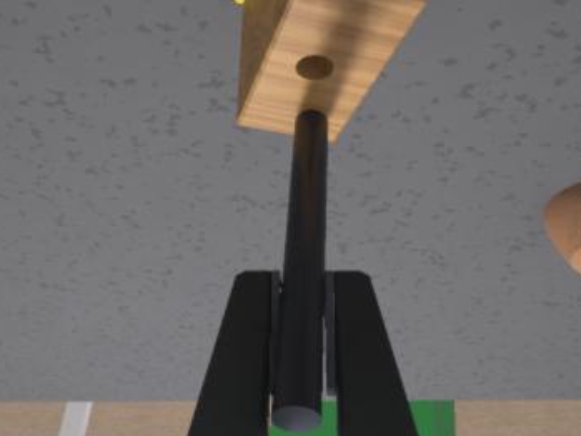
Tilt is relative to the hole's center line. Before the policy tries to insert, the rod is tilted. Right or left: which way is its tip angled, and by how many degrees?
Right, 2 degrees

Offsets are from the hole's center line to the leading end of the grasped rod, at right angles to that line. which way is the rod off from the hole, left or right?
left

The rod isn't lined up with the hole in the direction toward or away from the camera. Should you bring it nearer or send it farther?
Nearer

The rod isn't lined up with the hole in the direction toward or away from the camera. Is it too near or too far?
Too far

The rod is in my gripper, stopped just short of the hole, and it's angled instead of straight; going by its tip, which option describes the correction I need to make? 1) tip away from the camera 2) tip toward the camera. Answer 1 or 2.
2

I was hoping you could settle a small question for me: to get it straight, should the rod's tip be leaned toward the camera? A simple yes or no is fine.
Yes
